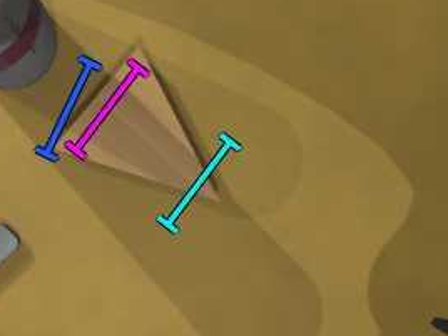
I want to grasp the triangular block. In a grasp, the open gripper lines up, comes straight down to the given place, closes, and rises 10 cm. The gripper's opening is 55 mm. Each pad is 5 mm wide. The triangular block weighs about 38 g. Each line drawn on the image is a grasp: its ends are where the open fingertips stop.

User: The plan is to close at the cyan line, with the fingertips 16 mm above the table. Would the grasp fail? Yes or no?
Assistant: No
